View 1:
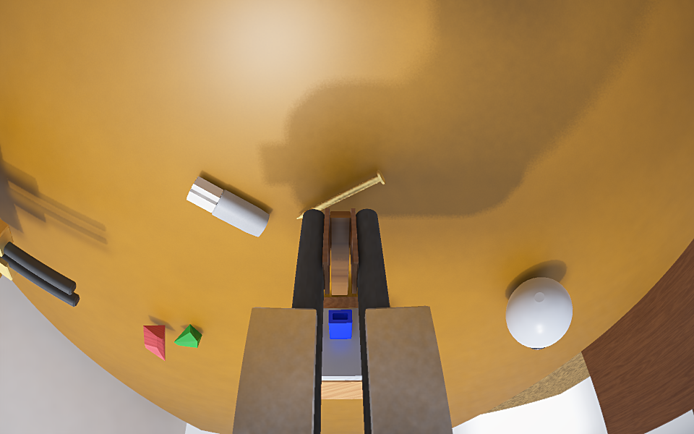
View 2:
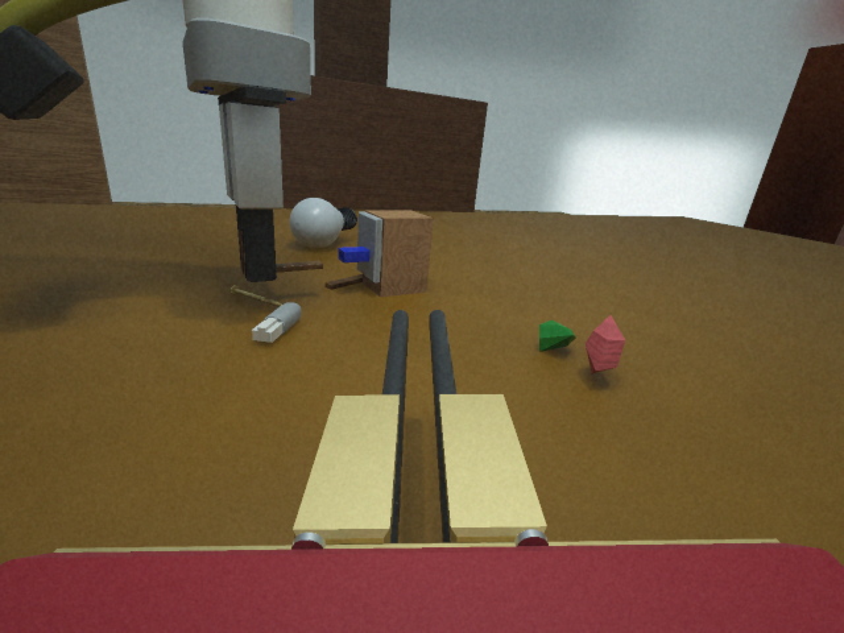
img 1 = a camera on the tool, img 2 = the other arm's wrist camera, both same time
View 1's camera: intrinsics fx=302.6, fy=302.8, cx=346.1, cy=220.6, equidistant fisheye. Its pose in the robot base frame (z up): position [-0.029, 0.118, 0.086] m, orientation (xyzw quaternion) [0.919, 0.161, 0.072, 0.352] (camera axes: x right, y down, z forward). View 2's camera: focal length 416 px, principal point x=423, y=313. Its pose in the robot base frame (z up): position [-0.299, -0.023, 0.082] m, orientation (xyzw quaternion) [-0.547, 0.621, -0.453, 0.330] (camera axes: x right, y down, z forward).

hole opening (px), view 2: x=340, y=255
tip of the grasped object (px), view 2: x=321, y=264
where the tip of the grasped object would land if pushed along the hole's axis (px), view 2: x=340, y=263
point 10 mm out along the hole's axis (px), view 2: x=328, y=255
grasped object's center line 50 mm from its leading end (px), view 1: x=340, y=222
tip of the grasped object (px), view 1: x=339, y=291
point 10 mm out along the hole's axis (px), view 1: x=340, y=307
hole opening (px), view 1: x=340, y=316
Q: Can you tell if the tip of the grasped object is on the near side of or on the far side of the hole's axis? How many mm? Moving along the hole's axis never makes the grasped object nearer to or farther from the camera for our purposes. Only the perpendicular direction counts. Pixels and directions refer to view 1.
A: far side, 6.4 mm
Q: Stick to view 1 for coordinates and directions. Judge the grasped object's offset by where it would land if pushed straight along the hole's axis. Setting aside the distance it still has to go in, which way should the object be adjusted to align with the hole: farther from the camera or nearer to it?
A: Nearer
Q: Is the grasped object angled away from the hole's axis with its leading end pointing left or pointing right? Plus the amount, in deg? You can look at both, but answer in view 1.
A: left, 1°
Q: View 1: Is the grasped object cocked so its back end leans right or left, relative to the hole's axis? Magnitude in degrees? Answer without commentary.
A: right, 1°
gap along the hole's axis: 15.7 mm
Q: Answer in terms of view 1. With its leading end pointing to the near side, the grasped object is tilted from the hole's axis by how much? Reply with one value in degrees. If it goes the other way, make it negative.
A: 1
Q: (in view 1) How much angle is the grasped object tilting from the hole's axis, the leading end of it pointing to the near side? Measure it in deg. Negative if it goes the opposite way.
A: 1
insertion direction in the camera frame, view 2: [0.86, -0.12, 0.50]
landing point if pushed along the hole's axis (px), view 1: x=339, y=306
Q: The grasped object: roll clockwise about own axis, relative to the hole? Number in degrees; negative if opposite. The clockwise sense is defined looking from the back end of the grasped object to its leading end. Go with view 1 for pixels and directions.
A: 0
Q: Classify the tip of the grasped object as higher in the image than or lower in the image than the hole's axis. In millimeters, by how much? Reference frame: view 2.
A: lower, 6.3 mm
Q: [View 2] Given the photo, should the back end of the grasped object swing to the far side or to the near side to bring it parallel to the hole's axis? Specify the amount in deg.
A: near side, 1°
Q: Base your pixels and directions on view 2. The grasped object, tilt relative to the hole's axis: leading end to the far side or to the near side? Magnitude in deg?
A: near side, 1°
